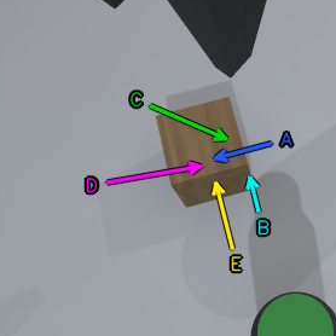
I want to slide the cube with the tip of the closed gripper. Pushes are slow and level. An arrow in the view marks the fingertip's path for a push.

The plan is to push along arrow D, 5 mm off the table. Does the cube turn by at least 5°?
No.
